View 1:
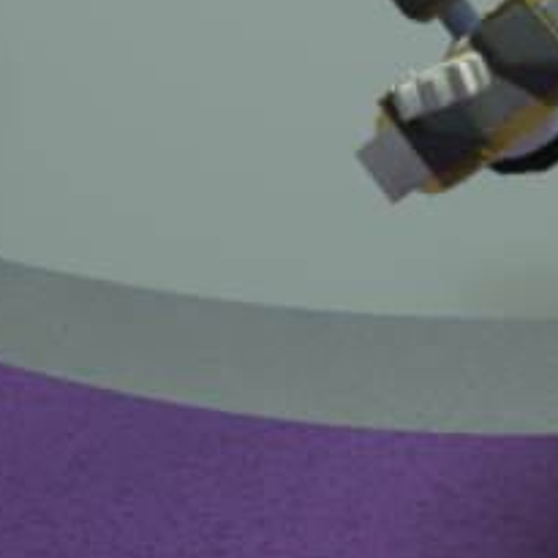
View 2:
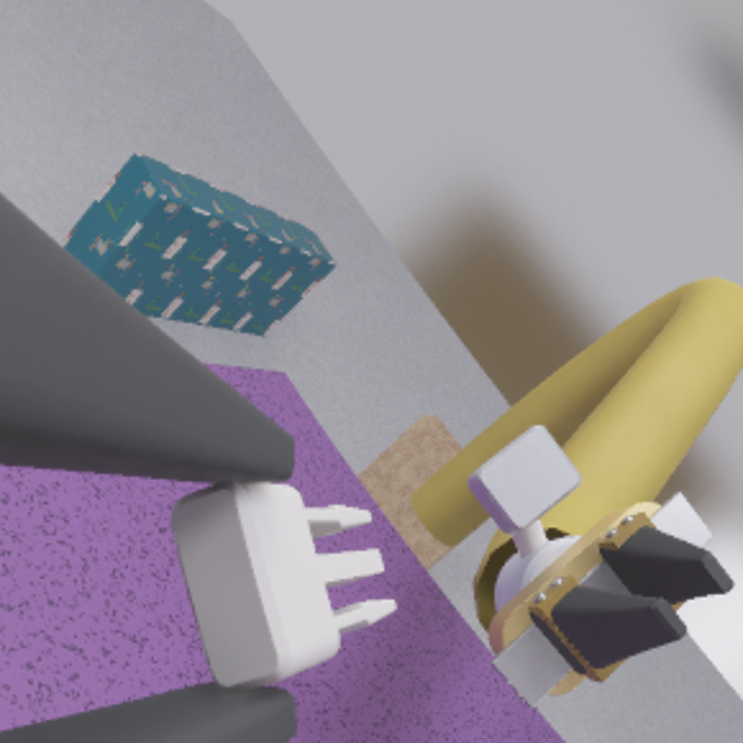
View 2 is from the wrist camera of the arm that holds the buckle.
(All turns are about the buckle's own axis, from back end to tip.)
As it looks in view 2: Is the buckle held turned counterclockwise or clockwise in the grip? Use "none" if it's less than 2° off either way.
Counterclockwise
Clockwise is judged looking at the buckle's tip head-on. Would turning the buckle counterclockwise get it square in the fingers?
Yes
